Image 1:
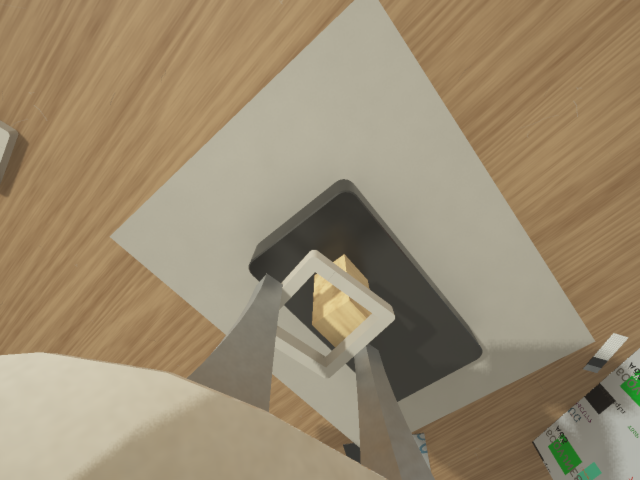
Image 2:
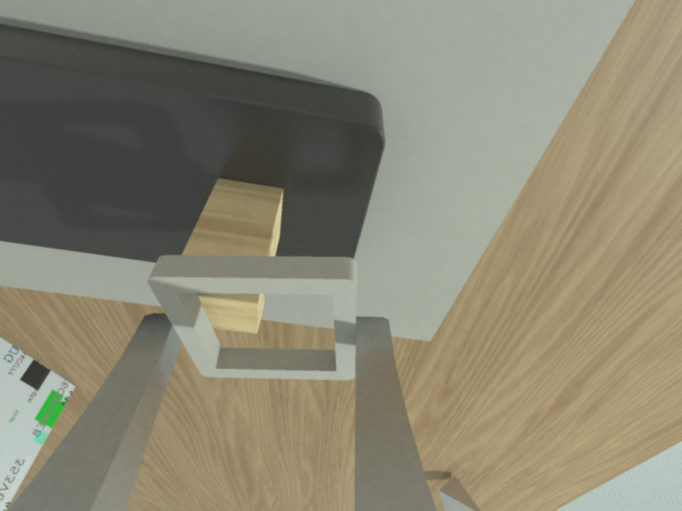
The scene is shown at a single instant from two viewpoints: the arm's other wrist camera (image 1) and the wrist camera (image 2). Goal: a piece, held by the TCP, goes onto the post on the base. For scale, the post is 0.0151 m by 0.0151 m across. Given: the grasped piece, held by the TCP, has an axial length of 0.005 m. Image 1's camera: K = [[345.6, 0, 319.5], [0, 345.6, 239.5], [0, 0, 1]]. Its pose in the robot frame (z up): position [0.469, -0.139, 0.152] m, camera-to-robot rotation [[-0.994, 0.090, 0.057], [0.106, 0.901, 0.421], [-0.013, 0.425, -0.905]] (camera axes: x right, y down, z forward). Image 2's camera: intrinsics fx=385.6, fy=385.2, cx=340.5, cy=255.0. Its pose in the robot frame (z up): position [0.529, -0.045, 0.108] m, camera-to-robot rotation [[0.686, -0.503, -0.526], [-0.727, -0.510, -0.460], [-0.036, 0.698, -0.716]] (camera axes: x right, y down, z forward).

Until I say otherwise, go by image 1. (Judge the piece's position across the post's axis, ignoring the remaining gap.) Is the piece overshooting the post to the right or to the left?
left
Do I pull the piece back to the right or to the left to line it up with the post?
right
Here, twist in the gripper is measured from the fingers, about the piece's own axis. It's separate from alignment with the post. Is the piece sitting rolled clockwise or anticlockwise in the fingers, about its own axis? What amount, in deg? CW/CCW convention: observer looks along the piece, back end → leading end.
0 degrees
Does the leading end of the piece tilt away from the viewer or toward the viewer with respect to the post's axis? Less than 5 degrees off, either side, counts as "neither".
neither
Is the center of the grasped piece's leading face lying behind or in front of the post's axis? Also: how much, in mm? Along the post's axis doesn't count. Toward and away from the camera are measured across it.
7.0 mm in front
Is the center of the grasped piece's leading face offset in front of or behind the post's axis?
In front
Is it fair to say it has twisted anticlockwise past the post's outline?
Yes
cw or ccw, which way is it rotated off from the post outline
ccw
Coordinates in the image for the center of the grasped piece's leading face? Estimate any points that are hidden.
[320, 313]
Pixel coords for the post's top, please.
[345, 327]
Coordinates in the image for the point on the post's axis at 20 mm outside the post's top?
[349, 376]
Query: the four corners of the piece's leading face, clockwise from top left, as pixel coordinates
[313, 247], [394, 307], [327, 368], [248, 318]
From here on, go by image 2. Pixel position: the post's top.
[218, 306]
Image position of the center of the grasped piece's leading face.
[270, 314]
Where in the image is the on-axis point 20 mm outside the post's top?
[183, 409]
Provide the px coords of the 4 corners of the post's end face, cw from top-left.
[172, 274], [258, 286], [257, 333], [182, 324]
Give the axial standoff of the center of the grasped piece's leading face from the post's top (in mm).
1.4
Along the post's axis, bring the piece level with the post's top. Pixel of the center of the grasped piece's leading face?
[271, 308]
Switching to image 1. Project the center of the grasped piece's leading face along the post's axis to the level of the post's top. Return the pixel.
[320, 310]
